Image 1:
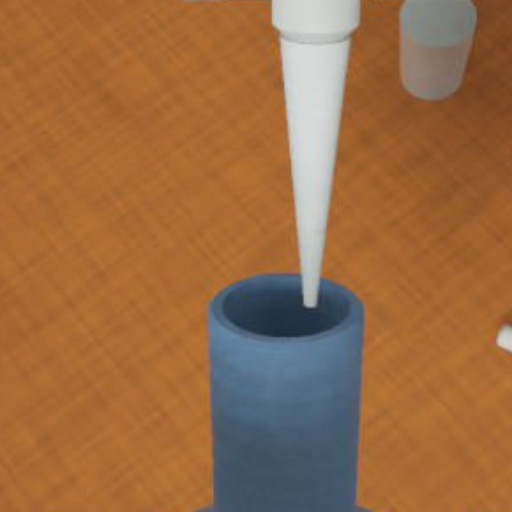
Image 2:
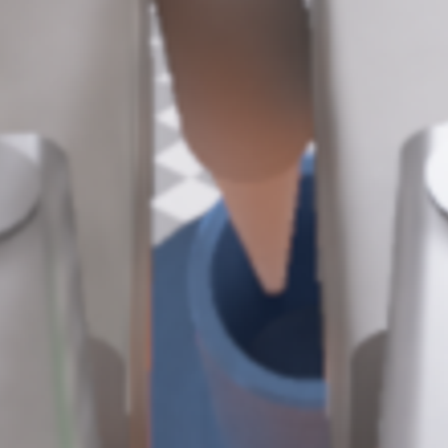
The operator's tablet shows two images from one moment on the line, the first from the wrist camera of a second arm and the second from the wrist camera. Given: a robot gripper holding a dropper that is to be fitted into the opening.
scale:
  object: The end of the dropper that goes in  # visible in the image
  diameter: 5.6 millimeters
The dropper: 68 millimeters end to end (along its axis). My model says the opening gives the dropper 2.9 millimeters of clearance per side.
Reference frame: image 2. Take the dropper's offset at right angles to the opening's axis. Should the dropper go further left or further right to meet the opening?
right
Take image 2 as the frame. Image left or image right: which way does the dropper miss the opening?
Image left
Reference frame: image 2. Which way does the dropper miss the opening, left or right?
left
